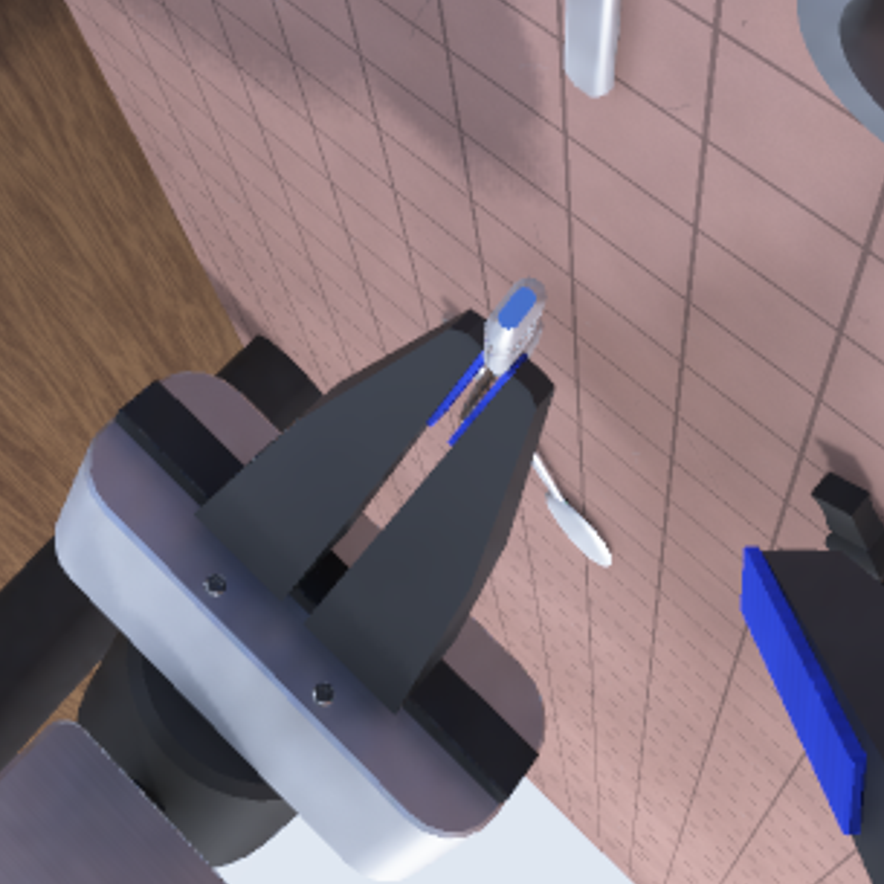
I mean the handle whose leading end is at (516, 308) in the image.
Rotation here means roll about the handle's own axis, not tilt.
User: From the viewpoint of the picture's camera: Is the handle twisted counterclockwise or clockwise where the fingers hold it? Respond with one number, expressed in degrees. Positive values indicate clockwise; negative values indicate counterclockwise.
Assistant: -4.1
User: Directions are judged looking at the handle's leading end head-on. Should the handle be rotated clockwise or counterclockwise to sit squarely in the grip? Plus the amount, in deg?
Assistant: clockwise, 4.1°
